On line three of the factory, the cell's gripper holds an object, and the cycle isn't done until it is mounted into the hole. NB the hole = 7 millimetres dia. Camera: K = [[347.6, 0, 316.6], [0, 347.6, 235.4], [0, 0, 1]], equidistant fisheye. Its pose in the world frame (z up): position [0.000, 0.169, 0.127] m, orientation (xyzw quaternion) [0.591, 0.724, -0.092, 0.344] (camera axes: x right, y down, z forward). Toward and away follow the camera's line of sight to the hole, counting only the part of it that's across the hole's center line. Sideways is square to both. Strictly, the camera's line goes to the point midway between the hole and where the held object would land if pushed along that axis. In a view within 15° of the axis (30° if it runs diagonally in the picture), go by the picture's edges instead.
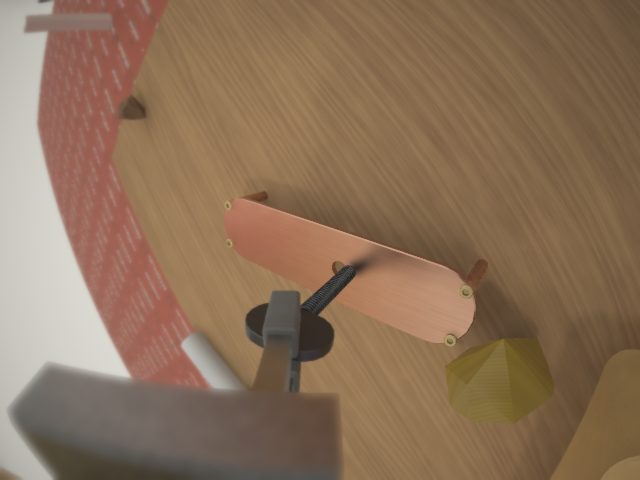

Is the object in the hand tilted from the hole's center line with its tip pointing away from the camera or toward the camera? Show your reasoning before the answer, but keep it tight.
If it were straight, the object would be seen about 40° from end-on
It's seen about 33° from end-on
Its rear end leans 40 - 33 = 7° toward the camera, so its tip points away from the camera
Answer: away
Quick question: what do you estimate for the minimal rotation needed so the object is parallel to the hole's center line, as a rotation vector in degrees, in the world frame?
[9, 1, 0]
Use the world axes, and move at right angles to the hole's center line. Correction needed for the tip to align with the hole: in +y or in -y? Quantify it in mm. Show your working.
Move down in the image ≈ -3.0 mm, along [0.69, 0.73, 0.00]
Move away from the camera ≈ 4.7 mm, along [0.73, -0.69, 0.00]
y: -3.0 × 0.73 + 4.7 × -0.69 = -5.4 mm
Answer: 5.4 mm -y
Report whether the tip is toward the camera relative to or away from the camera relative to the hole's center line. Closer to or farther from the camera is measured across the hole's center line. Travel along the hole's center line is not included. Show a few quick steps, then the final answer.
Tip at (349, 271), hole at (339, 269)
Gap along the axis ≈ 1.3 mm
Pushed straight in, it lands at (350, 270)
Its miss has a component of 9.2 px toward the camera
Scale that way ≈ 1.97 px/mm
Offset = 9.2 / 1.97 = 4.7 mm
Answer: toward
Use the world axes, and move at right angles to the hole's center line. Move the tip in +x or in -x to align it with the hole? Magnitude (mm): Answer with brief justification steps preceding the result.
Move down in the image ≈ -3.0 mm, along [0.69, 0.73, 0.00]
Move away from the camera ≈ 4.7 mm, along [0.73, -0.69, 0.00]
x: -3.0 × 0.69 + 4.7 × 0.73 = 1.4 mm
Answer: 1.4 mm +x
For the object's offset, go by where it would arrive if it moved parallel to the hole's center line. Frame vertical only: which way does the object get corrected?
Toward the top
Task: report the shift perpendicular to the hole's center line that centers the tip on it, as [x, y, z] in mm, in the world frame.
[1.3, -5.4, 0.0]
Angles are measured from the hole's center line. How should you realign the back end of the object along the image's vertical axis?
Tilt it up
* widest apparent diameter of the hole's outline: 18 px
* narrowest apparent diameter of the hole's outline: 13 px
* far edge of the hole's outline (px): (333, 272)
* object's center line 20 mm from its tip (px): (325, 294)
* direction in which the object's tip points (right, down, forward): [0.47, -0.29, 0.84]
